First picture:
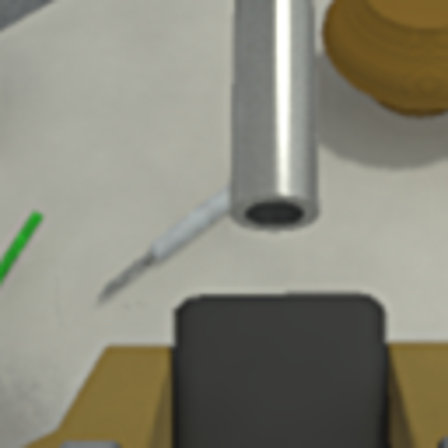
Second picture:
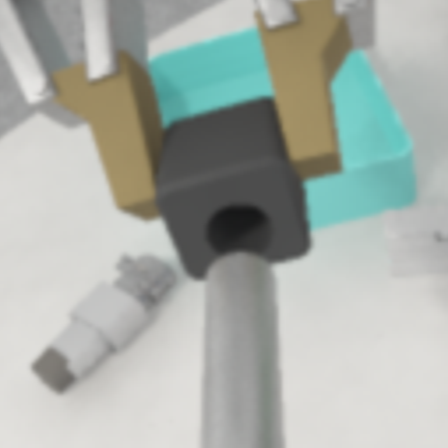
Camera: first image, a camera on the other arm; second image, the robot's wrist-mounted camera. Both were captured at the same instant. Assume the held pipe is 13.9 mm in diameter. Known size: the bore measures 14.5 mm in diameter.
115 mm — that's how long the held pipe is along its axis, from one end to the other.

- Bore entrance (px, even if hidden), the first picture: [276, 325]
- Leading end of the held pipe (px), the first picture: [274, 214]
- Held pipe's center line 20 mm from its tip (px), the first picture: [274, 104]
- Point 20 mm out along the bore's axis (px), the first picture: [275, 202]
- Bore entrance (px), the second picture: [240, 232]
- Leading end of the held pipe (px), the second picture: [241, 281]
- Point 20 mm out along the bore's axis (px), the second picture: [240, 287]
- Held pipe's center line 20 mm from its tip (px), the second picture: [241, 346]
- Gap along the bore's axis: 18.1 mm
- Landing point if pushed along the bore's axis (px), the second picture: [240, 232]
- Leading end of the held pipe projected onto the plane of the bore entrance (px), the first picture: [275, 325]

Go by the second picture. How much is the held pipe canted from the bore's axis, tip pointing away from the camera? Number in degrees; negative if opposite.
0.0
